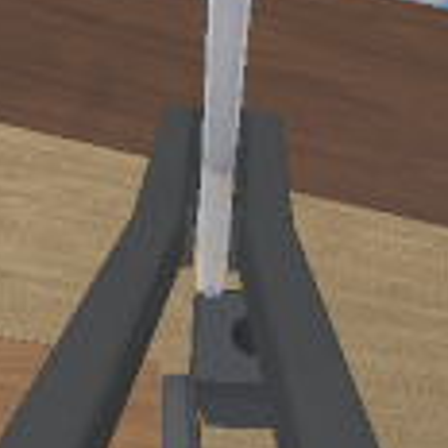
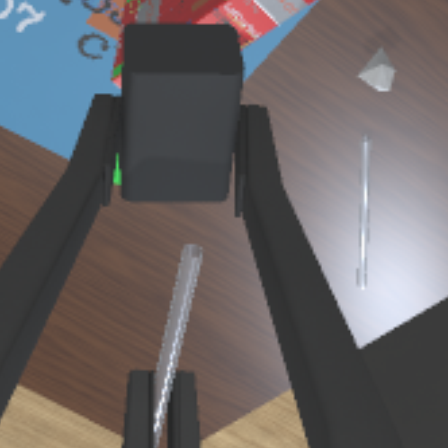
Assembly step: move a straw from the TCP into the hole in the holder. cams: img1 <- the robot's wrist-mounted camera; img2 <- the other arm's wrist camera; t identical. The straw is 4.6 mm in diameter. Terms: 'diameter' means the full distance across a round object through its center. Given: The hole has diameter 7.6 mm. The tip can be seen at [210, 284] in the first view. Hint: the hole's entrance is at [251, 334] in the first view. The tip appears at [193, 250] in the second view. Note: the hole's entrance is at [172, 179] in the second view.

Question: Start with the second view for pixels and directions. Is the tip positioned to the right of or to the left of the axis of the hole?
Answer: Right
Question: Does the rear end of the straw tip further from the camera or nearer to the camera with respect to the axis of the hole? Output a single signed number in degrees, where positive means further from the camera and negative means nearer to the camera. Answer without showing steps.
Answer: -1
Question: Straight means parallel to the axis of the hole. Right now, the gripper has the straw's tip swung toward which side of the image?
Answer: Right
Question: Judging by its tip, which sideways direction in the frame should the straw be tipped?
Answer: Left
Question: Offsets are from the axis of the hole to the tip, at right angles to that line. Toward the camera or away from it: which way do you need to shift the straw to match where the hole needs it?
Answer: Toward
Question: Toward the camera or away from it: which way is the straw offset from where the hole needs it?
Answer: Away
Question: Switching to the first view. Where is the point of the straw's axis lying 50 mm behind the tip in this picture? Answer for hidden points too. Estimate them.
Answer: [218, 158]
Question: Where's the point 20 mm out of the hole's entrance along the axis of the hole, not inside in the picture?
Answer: [247, 296]
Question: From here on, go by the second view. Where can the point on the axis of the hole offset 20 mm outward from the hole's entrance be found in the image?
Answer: [166, 247]
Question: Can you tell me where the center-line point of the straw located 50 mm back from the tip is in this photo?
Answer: [161, 389]
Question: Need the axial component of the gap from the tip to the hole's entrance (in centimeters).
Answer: 2.22 cm
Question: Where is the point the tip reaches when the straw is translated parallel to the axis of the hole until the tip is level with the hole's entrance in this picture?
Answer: [201, 176]
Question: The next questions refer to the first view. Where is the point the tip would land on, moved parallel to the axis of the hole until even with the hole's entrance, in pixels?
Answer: [217, 327]
